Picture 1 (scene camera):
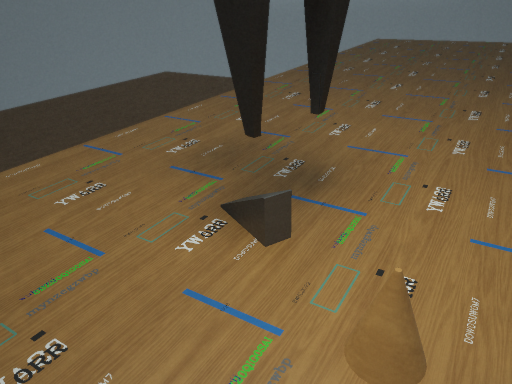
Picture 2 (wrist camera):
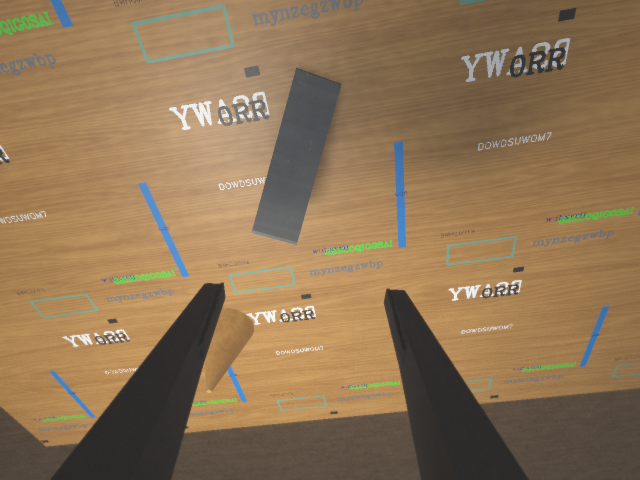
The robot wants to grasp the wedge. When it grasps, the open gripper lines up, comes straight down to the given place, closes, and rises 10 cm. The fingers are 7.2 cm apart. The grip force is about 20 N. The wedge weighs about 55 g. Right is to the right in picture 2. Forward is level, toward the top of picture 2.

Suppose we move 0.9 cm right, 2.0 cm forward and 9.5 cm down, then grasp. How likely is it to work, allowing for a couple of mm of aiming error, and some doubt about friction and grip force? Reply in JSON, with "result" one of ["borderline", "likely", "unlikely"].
{"result": "borderline"}

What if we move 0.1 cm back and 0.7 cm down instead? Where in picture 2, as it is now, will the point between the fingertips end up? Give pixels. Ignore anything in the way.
(306, 283)

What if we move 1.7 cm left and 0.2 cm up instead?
(267, 295)

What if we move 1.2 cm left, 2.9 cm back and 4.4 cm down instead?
(288, 280)

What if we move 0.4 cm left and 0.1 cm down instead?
(296, 290)
